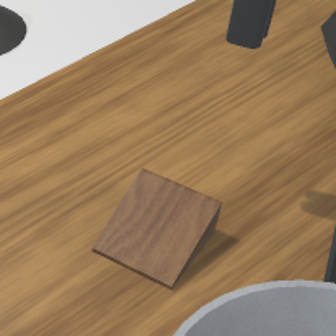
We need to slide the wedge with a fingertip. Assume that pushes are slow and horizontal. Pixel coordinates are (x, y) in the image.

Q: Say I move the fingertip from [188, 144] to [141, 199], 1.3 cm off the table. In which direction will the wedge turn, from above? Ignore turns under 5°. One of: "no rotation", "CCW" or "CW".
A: CCW
